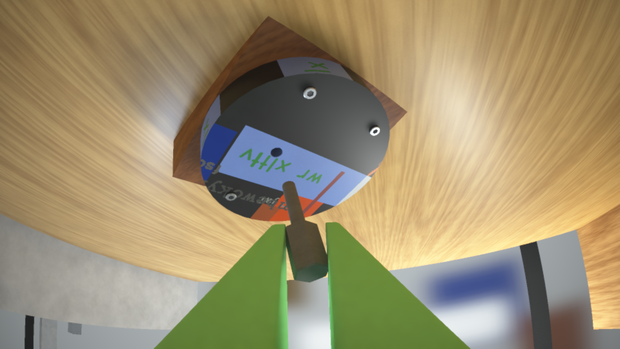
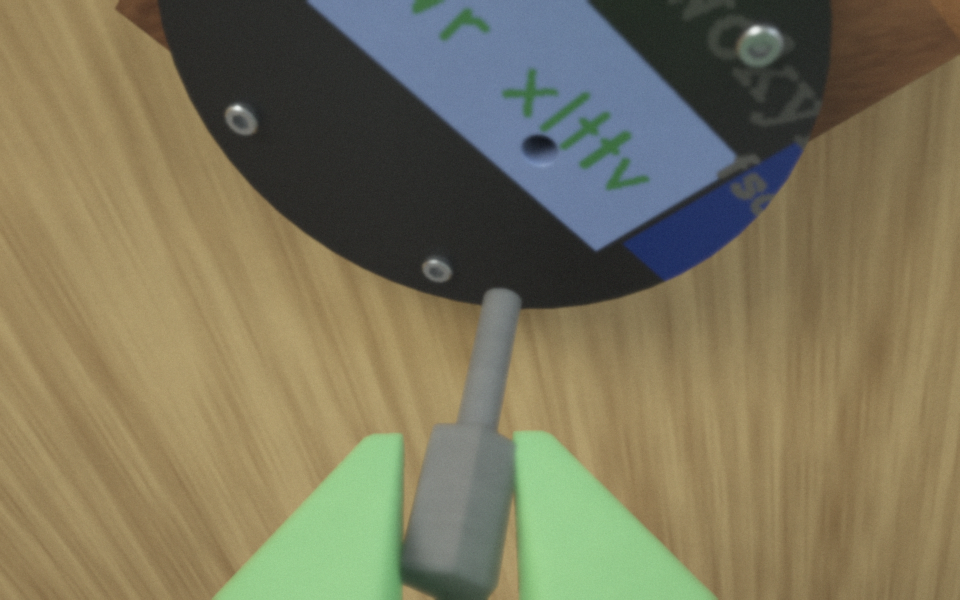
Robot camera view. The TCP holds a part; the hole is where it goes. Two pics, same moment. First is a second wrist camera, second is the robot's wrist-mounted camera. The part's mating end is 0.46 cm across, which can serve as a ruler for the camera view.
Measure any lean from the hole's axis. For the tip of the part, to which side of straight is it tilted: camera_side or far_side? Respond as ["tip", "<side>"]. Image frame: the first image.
["tip", "far_side"]
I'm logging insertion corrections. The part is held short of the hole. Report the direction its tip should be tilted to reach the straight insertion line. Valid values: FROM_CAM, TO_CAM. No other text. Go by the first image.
TO_CAM
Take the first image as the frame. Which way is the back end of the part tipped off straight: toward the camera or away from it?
The back end is tipped toward the camera.
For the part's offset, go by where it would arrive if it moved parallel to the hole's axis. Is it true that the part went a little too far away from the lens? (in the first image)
No
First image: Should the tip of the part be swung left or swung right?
It should be swung left.
